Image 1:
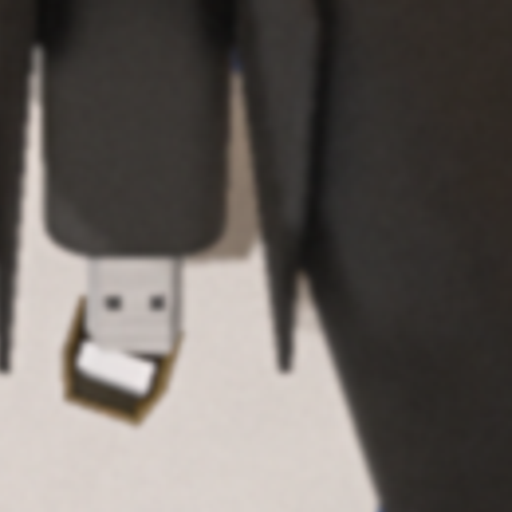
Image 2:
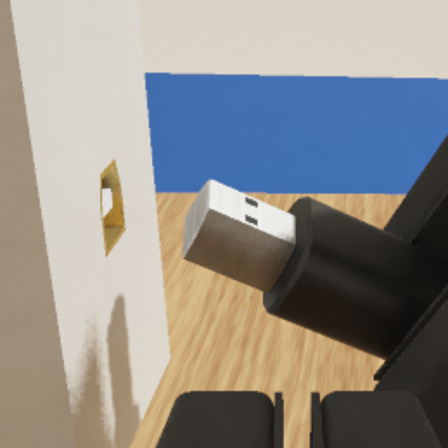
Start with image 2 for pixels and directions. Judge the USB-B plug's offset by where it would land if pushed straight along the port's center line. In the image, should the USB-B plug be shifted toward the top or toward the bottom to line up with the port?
Toward the top

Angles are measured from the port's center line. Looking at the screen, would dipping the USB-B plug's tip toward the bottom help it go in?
Yes

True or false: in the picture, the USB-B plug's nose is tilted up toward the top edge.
True

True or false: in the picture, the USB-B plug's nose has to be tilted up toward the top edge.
False

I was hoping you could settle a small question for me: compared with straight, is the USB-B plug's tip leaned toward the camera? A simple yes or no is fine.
Yes
